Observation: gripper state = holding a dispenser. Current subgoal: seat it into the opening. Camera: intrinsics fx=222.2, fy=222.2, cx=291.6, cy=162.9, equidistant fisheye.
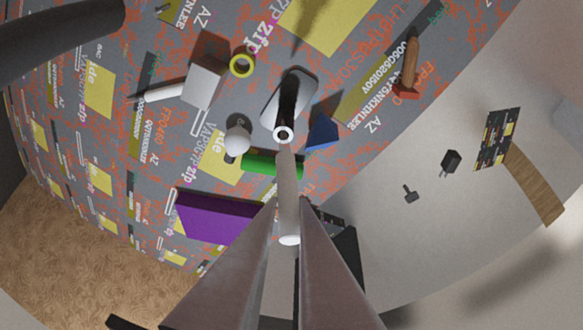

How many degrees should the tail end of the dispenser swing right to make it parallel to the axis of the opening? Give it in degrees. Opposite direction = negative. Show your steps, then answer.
Tip at (282, 119)
50 mm back along its center line: (285, 158)
If it were straight, that would be at (277, 151)
The difference has a component of 8.3 px right
At about 1.27 px/mm, that's 8.3 / 1.27 = 6.5 mm
Its tail end leans asin(6.5 / 50) = 7° that way, so its tip points left
Answer: -7
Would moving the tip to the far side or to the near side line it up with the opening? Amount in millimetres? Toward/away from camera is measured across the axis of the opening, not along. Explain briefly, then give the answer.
Tip at (282, 119), opening at (283, 135)
Gap along the axis ≈ 3.2 mm
Pushed straight in, it lands at (282, 118)
Its miss has a component of 16.7 px to the near side
Scale that way ≈ 0.86 px/mm
Offset = 16.7 / 0.86 = 19.4 mm
Answer: far side, 19.4 mm
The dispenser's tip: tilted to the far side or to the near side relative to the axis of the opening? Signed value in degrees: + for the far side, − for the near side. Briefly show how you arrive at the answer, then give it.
If it were straight, the dispenser would be seen about 29° from end-on
It's seen about 38° from end-on
Its tail end leans 38 - 29 = 9° to the far side, so its tip points to the near side
Answer: -9
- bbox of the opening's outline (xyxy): [276, 129, 289, 140]
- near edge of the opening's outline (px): (283, 129)
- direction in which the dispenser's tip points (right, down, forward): [-0.07, -0.75, 0.66]
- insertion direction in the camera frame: [0.04, -0.64, 0.77]
